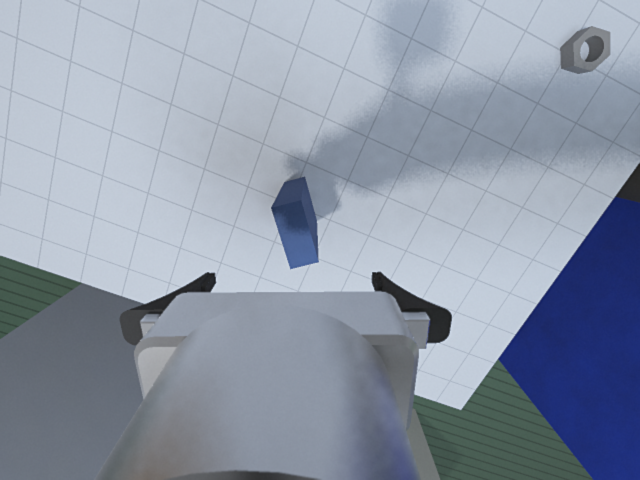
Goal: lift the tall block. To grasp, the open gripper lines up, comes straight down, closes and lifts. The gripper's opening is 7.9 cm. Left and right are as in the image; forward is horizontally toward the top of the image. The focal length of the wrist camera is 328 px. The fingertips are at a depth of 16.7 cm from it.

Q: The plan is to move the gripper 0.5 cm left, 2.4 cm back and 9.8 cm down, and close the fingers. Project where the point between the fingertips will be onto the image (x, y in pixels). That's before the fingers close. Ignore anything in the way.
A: (295, 251)

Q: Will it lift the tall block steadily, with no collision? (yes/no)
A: yes

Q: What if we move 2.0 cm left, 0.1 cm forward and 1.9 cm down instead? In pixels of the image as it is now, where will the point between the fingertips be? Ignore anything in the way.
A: (259, 260)

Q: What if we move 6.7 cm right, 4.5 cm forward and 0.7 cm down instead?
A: (429, 185)

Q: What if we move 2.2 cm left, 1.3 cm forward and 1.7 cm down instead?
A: (254, 242)

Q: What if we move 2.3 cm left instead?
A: (249, 277)
